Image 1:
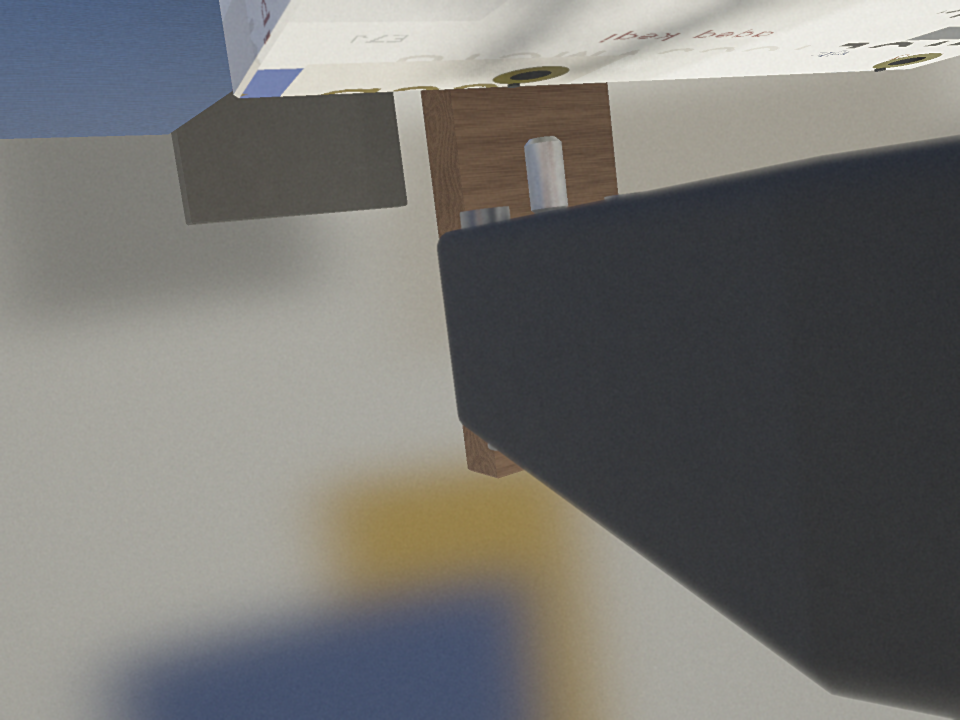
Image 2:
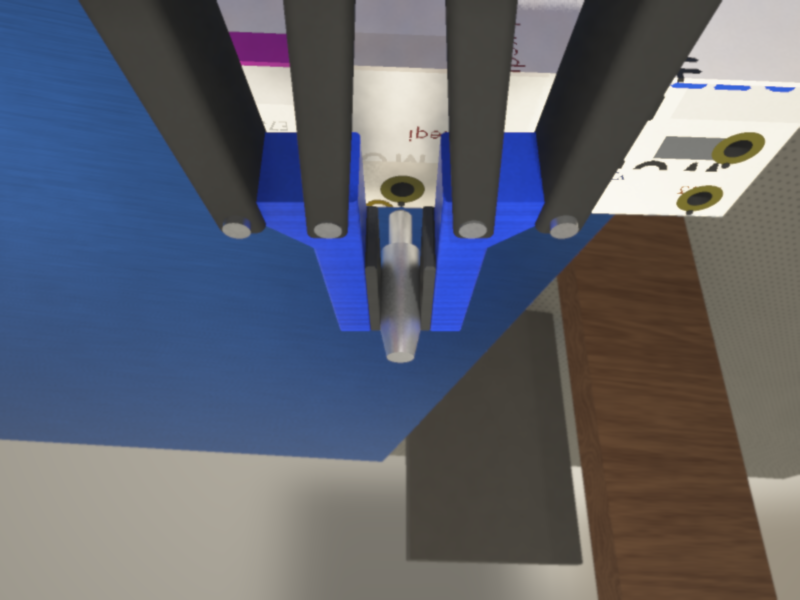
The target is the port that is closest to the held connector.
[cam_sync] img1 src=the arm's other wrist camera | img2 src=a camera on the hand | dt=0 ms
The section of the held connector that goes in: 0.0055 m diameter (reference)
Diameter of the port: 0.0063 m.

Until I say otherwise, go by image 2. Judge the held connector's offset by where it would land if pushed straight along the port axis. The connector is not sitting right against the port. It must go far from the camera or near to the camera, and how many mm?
Far from the camera, by 3 mm.
